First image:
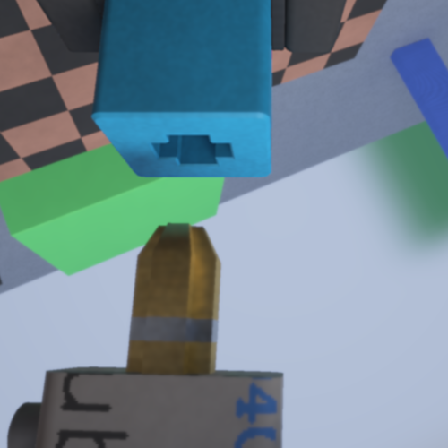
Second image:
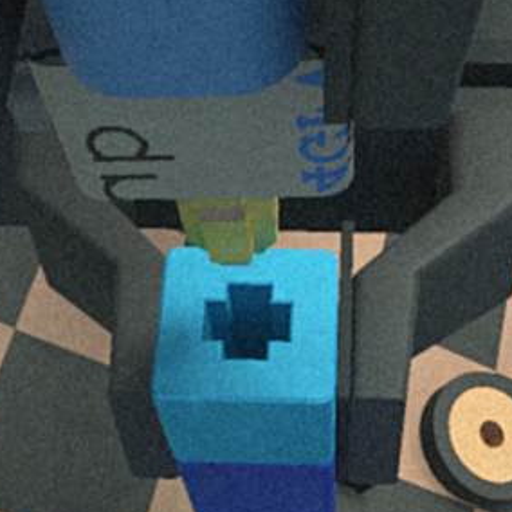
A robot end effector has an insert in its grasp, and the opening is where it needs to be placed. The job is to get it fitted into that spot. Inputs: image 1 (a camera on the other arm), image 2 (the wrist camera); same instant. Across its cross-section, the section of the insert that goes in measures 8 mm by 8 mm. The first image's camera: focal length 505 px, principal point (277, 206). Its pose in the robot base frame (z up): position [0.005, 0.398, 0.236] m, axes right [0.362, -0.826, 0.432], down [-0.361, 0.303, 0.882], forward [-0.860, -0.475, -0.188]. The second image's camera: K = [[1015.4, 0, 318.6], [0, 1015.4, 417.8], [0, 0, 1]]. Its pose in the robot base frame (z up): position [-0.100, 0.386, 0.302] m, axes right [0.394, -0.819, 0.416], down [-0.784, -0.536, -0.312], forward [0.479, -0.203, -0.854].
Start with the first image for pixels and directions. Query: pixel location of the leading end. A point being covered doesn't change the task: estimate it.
(183, 228)
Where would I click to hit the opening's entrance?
(192, 151)
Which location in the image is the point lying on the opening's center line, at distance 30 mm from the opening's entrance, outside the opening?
(178, 434)
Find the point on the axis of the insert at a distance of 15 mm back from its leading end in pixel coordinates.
(171, 377)
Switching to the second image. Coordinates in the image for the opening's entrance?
(246, 320)
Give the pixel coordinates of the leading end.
(237, 244)
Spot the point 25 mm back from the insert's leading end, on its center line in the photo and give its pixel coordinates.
(197, 44)
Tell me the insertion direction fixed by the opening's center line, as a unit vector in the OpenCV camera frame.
[0.01, 0.43, 0.90]
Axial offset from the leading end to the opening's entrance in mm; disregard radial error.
9.6 mm
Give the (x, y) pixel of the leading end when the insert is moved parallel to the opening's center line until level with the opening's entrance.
(245, 300)
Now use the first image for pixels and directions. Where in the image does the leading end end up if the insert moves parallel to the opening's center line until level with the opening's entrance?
(187, 143)
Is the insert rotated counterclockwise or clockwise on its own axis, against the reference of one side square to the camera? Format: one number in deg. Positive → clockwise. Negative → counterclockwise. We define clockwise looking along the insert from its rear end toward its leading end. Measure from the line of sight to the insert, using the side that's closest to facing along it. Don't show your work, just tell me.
-13
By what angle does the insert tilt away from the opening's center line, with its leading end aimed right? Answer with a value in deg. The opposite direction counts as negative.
+1
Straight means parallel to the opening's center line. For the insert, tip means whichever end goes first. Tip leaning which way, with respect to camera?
Toward the camera.
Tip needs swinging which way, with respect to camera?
Away from the camera.
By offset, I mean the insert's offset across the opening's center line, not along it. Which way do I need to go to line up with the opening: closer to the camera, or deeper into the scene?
Deeper into the scene.
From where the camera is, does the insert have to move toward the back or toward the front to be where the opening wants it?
back
